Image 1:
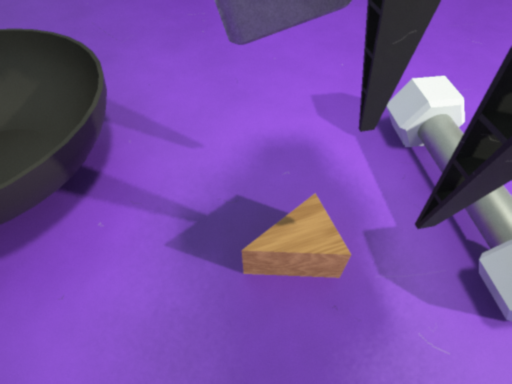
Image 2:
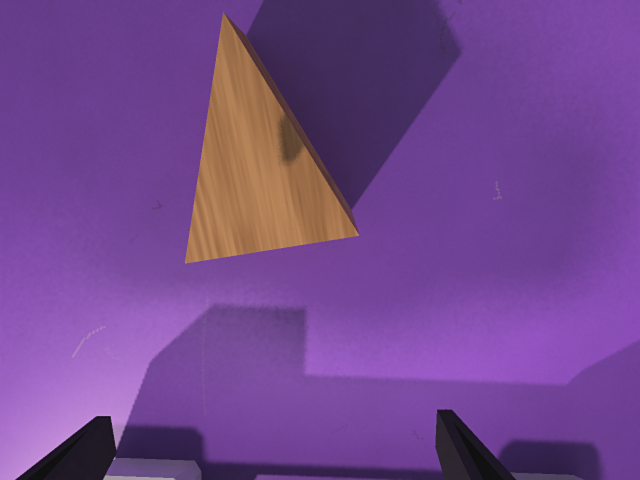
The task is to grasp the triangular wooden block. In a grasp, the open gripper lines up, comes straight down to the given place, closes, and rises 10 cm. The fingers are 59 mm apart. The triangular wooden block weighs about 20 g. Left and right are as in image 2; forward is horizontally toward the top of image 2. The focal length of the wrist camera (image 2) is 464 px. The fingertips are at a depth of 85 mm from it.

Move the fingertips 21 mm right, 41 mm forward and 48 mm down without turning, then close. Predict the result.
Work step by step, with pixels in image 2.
Open fingertips: (255, 178) and (483, 172)
Their height above the table: 16 mm
Way in: a finger hits the triangular wooden block at (234, 169).
Answer: A finger hits the triangular wooden block on the way in.

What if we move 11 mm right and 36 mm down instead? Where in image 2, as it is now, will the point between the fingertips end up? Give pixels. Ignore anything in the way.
(330, 339)

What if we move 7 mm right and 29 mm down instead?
(313, 353)

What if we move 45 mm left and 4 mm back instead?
(30, 449)
